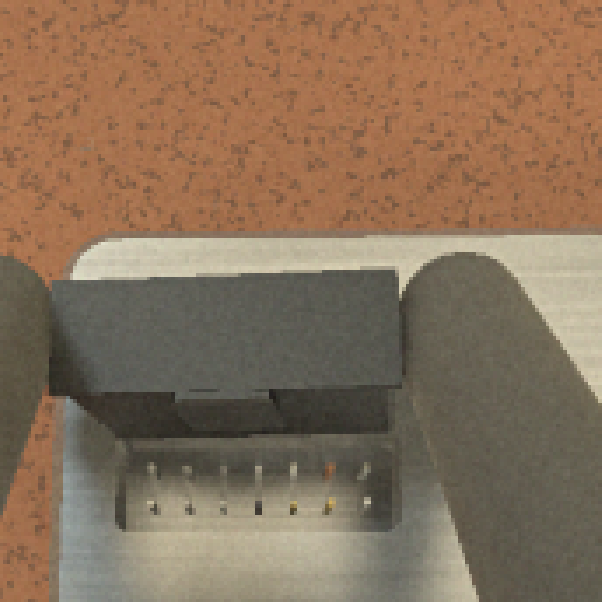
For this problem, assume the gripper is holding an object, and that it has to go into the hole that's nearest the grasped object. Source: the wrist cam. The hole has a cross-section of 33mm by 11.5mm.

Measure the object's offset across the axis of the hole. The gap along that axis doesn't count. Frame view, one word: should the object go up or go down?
down
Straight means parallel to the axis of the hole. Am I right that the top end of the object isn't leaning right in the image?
Yes
